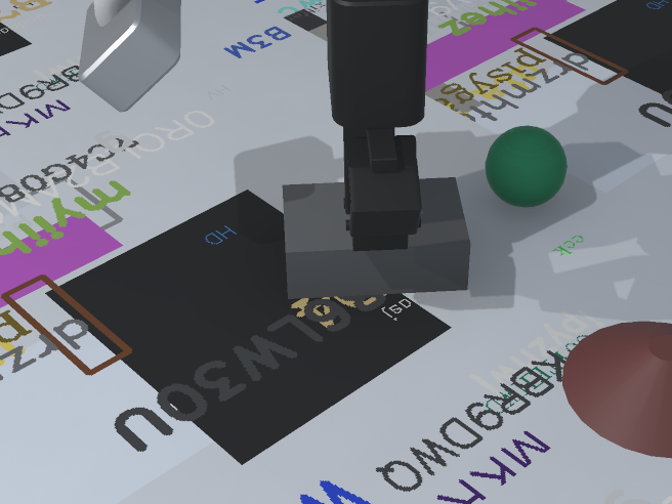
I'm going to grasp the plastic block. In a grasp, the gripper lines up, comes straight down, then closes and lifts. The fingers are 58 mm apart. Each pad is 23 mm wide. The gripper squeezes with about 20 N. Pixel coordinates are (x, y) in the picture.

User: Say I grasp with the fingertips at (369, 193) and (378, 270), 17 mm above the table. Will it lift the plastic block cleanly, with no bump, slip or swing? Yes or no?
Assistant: Yes
